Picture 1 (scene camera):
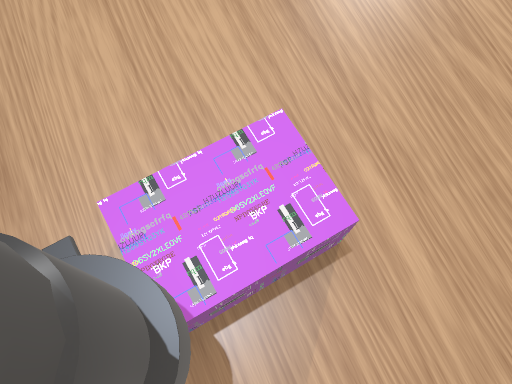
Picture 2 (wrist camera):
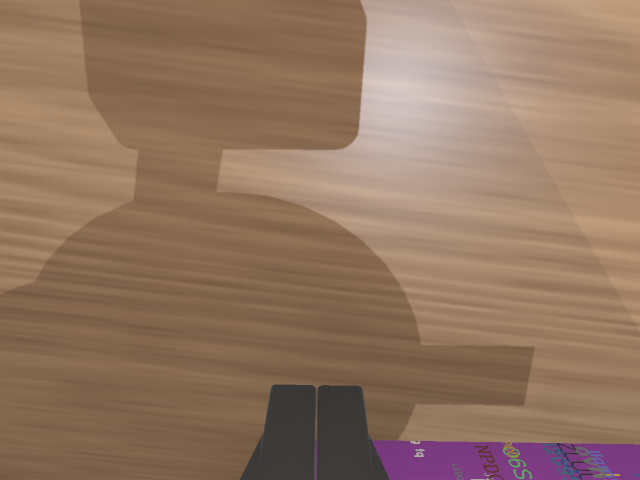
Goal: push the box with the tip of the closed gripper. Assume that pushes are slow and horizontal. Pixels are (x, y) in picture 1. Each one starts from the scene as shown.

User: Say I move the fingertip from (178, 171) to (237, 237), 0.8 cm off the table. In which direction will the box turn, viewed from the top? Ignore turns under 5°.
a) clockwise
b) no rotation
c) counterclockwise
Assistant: b

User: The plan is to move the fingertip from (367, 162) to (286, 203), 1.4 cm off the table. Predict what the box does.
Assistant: It slides along with almost no turn.

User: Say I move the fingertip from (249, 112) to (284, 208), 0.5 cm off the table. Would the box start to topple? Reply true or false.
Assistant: false
